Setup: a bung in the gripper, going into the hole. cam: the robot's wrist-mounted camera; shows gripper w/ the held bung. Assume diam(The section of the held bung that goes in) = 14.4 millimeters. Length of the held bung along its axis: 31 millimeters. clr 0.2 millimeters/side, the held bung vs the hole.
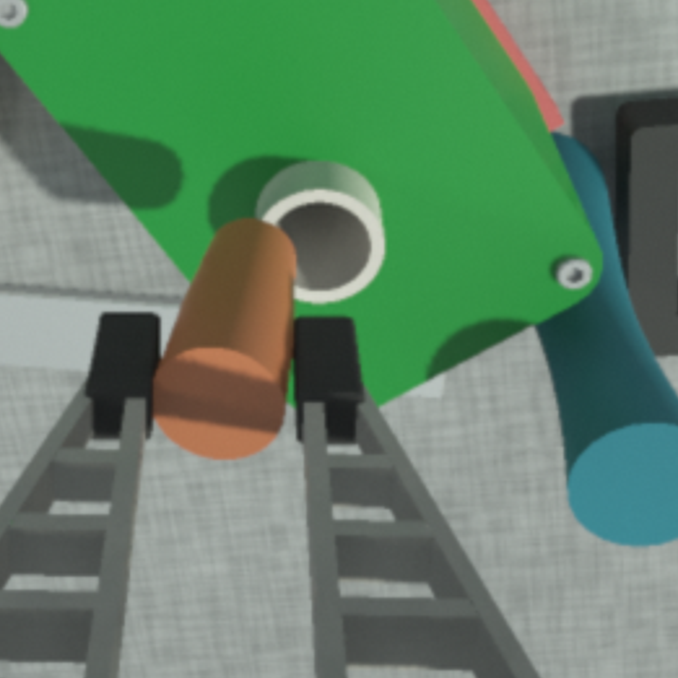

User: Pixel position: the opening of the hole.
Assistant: [319, 247]
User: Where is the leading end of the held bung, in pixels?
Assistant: [252, 256]
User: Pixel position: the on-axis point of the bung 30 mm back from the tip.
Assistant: [219, 396]
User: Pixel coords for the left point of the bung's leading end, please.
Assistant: [209, 253]
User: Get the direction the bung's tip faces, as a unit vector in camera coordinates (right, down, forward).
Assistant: [0.13, -0.39, 0.91]
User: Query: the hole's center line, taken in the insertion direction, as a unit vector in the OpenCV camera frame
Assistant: [0.03, -0.39, 0.92]
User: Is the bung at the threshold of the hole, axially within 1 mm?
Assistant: No
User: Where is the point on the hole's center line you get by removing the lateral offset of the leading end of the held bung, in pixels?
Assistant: [321, 287]
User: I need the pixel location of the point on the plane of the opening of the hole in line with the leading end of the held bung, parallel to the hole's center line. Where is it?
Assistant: [254, 217]
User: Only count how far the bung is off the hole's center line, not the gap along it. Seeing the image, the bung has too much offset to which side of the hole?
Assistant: The left
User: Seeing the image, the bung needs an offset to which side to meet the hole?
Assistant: The right
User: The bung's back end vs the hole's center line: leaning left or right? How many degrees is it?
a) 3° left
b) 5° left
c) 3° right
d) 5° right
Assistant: b
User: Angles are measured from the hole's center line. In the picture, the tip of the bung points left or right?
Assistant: right
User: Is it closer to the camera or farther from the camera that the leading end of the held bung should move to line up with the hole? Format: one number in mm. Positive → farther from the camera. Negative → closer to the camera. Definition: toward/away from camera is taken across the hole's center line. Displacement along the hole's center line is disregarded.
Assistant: 4.8
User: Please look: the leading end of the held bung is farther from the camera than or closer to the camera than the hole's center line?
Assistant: Closer
